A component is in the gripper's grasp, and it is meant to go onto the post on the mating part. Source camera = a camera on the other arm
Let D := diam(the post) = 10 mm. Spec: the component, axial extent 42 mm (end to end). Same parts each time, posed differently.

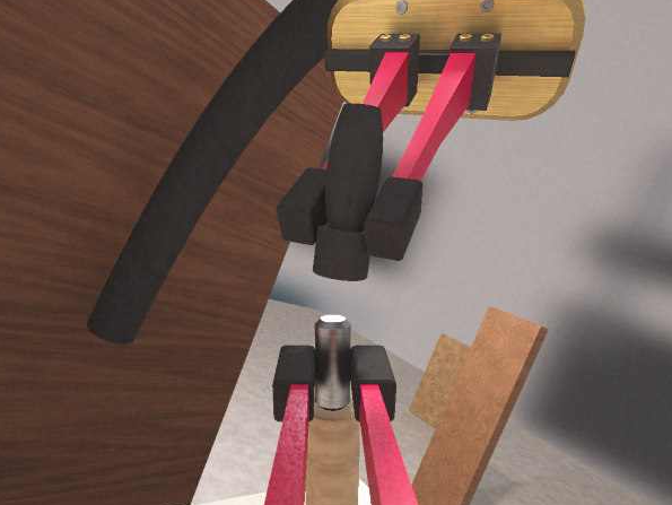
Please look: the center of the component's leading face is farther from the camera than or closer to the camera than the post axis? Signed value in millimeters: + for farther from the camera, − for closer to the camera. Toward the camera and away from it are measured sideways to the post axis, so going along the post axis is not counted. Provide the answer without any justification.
0.4

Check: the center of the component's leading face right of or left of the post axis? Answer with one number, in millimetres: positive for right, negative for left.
1.8

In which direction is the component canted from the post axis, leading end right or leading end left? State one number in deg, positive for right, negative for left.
-7
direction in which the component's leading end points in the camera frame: [-0.12, 0.96, 0.23]
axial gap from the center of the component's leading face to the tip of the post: 12.2 mm

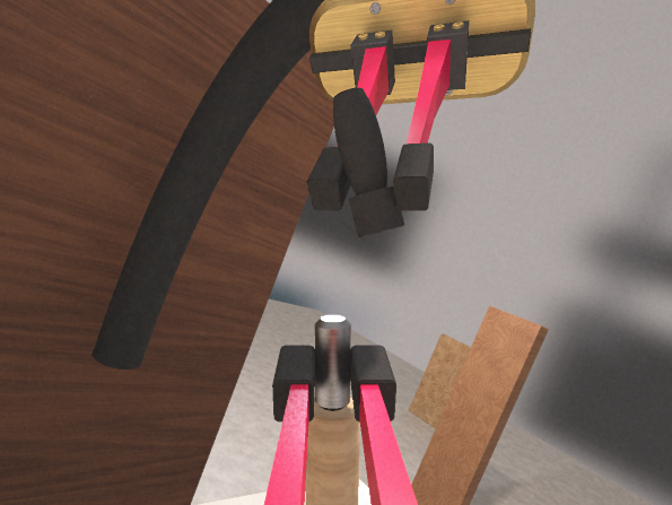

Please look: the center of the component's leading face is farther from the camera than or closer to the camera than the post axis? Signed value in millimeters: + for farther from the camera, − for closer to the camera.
21.6

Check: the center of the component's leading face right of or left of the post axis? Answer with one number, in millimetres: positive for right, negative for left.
13.6

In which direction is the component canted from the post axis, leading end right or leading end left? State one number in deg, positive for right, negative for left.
15
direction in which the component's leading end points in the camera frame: [0.25, 0.96, 0.11]
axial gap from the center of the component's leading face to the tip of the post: 22.4 mm

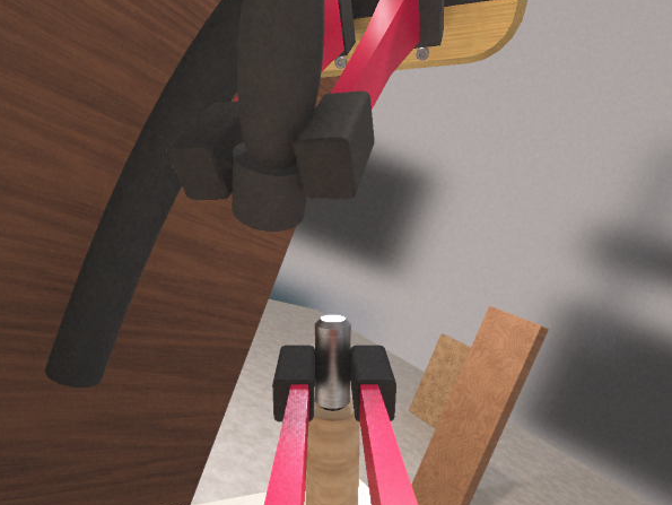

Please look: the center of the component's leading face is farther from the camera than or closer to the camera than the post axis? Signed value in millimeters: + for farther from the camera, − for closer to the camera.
-22.0

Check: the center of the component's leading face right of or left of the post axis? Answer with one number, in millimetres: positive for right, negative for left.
-15.0

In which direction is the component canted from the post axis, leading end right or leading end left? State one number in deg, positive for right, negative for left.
-8
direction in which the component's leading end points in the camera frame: [-0.15, 0.73, 0.67]
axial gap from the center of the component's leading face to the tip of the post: 29.3 mm

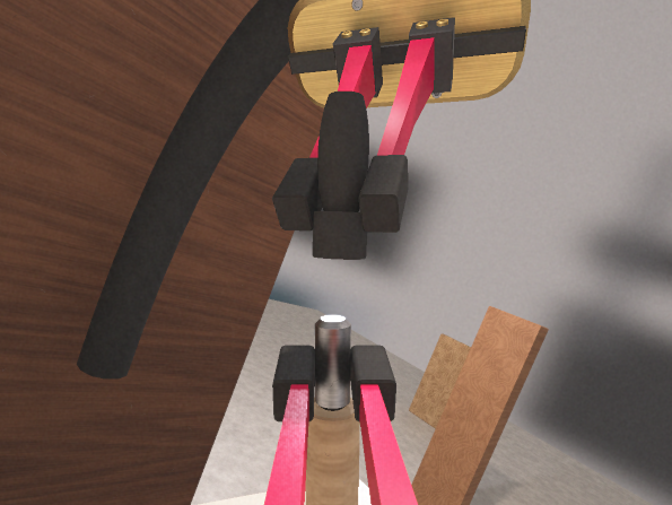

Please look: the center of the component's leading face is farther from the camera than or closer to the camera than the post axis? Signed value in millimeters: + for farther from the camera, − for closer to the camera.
3.8

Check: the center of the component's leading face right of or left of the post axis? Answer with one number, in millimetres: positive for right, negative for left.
1.6

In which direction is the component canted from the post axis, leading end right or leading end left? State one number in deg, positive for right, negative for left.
-2
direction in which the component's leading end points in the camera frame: [-0.04, 0.99, 0.13]
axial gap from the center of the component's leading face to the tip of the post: 16.3 mm

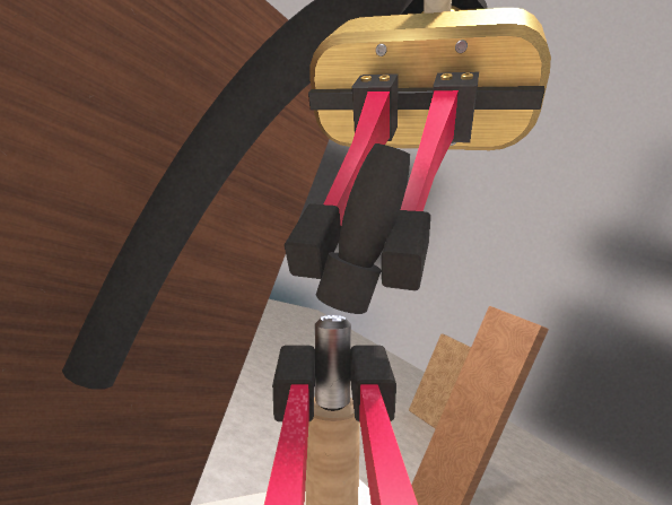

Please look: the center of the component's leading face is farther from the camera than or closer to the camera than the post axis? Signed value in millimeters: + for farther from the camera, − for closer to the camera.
1.6

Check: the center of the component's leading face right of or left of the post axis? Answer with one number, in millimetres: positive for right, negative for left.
2.2

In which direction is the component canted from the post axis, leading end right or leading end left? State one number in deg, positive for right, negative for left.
-17
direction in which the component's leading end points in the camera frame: [-0.29, 0.92, 0.25]
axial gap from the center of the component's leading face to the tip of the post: 4.0 mm

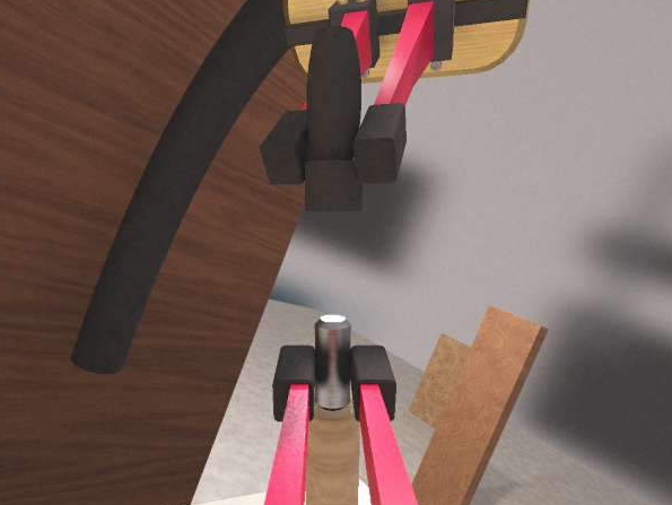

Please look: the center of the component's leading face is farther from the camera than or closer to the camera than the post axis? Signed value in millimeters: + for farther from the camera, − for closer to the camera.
0.0

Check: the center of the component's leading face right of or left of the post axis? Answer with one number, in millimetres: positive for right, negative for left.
0.0

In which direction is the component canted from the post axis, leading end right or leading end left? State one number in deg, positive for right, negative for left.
0
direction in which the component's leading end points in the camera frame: [0.00, 0.98, 0.19]
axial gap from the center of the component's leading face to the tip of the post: 28.9 mm

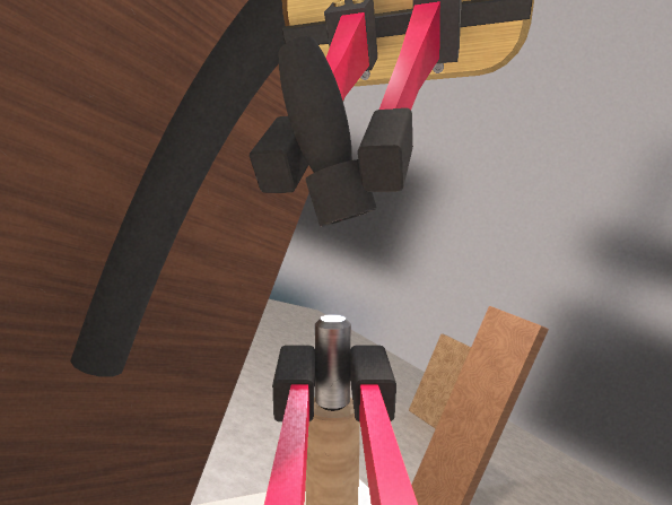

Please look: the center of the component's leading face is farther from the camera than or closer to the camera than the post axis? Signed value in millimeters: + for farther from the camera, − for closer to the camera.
-5.2

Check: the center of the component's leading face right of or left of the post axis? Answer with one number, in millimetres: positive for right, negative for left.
3.8

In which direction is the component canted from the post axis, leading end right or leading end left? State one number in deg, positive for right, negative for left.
17
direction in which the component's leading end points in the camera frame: [0.30, 0.95, 0.10]
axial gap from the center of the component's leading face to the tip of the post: 27.3 mm

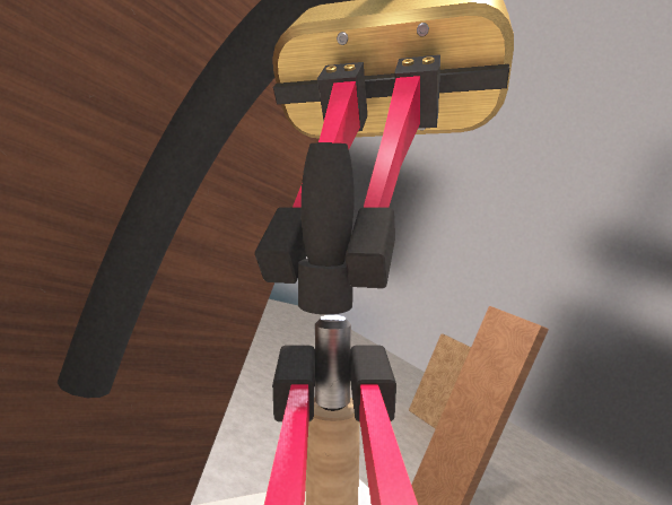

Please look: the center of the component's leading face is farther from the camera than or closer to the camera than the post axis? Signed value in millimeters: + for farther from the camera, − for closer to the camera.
0.6

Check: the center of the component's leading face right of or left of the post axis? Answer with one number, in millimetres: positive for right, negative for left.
-2.1

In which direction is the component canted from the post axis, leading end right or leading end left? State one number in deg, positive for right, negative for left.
-1
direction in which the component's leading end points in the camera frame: [-0.02, 0.97, 0.25]
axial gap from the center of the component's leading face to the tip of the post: 3.2 mm
